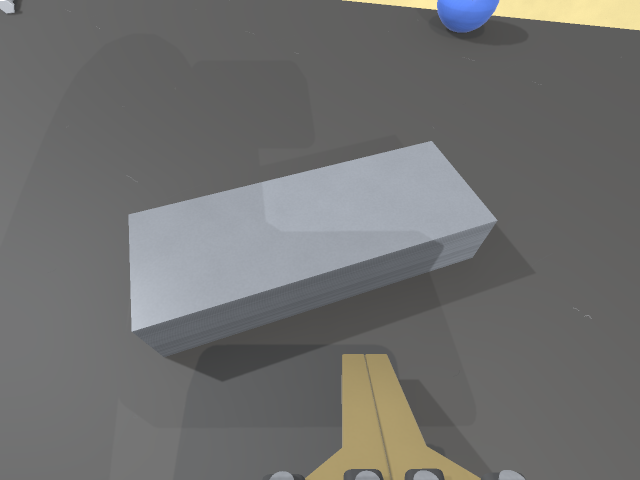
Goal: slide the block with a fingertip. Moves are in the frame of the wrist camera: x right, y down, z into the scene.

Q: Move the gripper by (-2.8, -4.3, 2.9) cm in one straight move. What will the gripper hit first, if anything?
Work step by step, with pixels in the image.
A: Path of the gripper's tip: (364, 368) to (280, 229)
Height above the table: 0.9 cm to 1.1 cm
After 2.4 cm, a finger hits the block at (306, 292).
Answer: The block
